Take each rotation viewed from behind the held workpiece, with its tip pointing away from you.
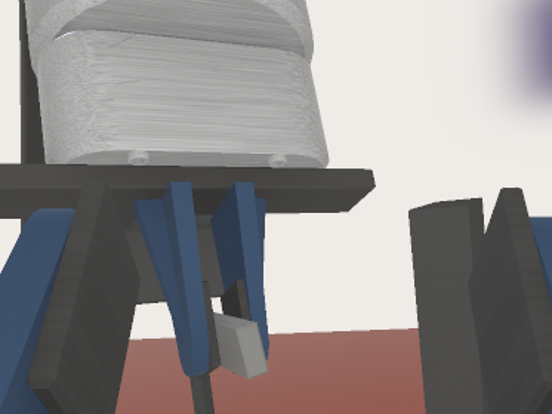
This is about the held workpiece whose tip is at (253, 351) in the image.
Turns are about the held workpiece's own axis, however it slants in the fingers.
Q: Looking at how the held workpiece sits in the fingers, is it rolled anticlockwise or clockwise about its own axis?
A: Clockwise
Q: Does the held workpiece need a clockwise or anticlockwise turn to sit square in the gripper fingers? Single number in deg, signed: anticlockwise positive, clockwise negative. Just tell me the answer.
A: 11
